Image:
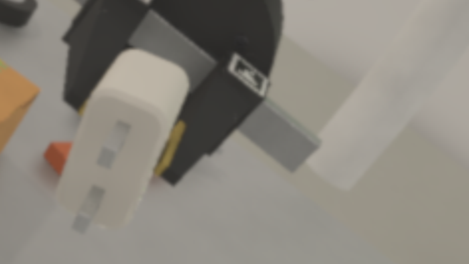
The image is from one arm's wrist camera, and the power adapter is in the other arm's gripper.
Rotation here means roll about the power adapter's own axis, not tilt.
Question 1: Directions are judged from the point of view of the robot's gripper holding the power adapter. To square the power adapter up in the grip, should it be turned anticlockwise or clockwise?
anticlockwise

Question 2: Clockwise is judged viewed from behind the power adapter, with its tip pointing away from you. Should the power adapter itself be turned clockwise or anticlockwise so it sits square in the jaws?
anticlockwise

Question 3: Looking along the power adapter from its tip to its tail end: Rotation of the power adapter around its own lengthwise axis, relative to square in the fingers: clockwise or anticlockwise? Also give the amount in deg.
anticlockwise, 17 degrees
